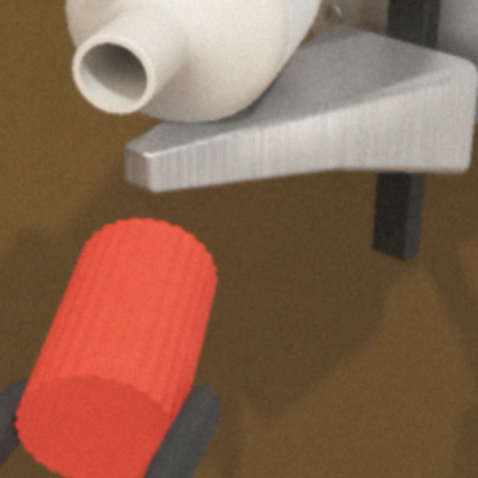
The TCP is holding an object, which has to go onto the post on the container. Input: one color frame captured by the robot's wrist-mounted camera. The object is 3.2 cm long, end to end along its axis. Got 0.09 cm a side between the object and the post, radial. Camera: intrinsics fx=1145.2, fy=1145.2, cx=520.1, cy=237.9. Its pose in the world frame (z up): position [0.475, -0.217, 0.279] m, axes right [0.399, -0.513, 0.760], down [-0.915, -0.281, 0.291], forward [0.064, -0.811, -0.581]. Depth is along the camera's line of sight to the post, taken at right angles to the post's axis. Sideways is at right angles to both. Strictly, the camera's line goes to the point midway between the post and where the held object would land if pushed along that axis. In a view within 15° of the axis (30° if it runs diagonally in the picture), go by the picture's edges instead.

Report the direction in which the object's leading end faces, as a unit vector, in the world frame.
[0.57, -0.45, -0.68]
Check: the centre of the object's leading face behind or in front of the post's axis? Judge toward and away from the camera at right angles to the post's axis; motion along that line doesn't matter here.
behind
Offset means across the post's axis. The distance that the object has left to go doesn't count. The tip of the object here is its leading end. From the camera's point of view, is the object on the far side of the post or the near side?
The far side
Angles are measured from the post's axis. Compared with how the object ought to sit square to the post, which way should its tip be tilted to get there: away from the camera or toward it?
Away from the camera
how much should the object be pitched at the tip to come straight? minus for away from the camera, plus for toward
-3°
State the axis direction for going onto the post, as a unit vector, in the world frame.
[0.48, -0.62, -0.62]
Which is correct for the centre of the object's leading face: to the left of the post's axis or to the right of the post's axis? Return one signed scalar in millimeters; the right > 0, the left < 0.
+20.8
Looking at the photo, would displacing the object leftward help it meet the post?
Yes
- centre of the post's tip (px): (113, 75)
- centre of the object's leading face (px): (149, 272)
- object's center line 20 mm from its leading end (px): (118, 367)
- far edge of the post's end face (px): (90, 103)
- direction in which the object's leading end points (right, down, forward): [-0.06, -0.59, 0.80]
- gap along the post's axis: 3.9 mm
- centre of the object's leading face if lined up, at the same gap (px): (103, 84)
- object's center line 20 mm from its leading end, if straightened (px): (98, 346)
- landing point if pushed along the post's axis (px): (158, 259)
